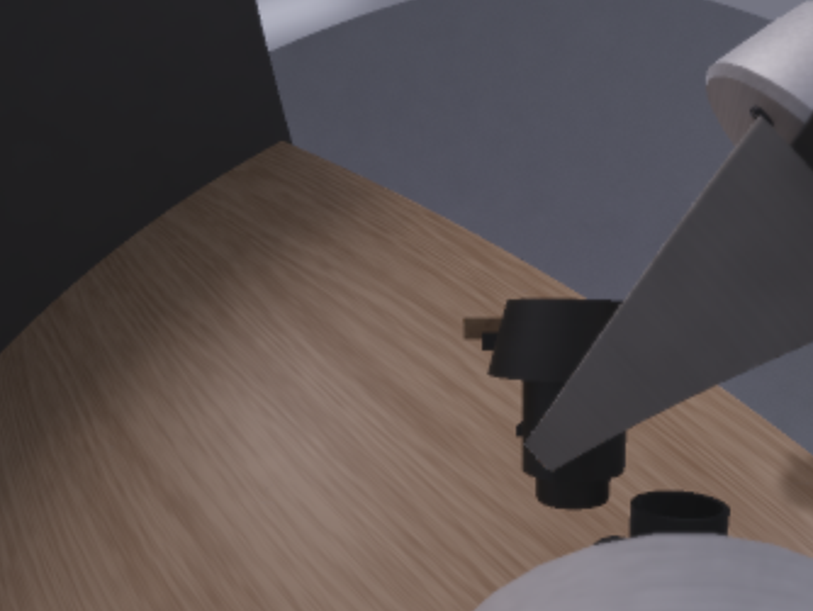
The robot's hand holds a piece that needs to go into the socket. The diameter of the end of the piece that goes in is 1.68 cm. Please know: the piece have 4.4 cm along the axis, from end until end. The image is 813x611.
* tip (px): (572, 498)
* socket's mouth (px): (680, 504)
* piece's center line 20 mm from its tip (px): (574, 411)
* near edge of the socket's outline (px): (683, 518)
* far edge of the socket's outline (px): (677, 492)
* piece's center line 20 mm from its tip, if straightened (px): (574, 411)
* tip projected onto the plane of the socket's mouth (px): (572, 499)
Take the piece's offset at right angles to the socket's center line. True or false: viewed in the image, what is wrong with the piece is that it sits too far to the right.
False
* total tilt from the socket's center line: 0.0°
